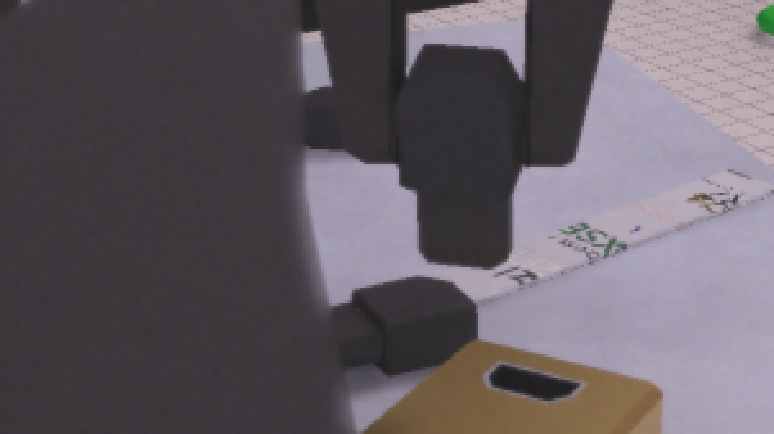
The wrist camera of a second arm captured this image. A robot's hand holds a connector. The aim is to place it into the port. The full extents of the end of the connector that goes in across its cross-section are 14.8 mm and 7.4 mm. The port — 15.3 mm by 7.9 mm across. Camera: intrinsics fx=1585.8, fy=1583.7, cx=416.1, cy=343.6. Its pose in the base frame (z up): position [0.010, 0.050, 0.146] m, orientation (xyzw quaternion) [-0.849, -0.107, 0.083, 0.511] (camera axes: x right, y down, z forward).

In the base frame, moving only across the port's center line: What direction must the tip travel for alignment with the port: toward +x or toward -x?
+x
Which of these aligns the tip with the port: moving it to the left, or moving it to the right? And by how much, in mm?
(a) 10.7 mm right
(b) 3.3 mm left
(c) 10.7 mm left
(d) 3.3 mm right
a
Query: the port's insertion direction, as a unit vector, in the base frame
[0.00, 0.00, -1.00]
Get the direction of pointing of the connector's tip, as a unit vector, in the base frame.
[-0.04, 0.18, -0.98]
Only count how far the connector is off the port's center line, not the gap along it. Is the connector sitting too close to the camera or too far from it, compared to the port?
Too far
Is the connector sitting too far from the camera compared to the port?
Yes
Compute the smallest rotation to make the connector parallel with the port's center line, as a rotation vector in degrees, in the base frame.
[-10, -2, 0]
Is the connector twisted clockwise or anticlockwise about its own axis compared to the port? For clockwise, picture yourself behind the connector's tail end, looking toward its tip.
Anticlockwise
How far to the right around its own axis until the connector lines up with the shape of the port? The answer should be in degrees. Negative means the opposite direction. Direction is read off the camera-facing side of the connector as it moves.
-17
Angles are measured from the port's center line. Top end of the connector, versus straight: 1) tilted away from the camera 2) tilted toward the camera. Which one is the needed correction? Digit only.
1
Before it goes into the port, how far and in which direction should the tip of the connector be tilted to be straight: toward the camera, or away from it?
10° toward the camera
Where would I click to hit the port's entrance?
[530, 383]
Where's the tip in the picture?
[464, 254]
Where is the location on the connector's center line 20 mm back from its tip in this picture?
[461, 147]
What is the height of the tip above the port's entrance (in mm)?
22.8 mm
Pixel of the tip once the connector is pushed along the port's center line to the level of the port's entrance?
[466, 377]
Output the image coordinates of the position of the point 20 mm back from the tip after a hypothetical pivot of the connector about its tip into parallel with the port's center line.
[461, 137]
